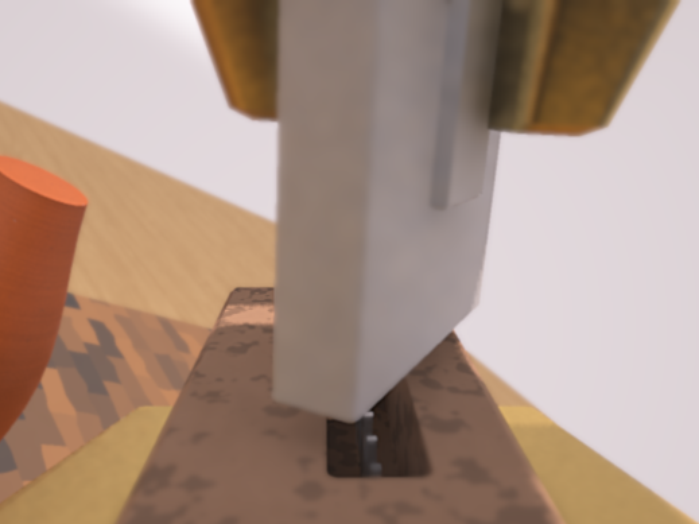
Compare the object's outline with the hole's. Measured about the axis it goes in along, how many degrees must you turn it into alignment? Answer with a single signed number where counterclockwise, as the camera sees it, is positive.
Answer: +28 degrees

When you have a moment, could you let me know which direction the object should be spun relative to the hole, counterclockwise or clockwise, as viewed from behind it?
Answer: Counterclockwise

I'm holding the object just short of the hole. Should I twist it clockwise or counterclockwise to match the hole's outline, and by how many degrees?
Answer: Counterclockwise, 28 degrees.

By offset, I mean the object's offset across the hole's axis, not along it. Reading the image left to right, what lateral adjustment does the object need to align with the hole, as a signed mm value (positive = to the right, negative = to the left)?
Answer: -3 mm

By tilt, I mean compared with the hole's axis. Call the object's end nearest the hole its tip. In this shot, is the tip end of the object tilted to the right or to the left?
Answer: It's tilted to the left.

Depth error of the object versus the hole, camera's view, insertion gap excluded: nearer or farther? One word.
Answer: farther

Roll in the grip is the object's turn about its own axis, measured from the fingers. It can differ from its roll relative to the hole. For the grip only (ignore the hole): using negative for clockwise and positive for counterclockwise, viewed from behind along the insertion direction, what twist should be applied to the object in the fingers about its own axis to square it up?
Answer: 28°
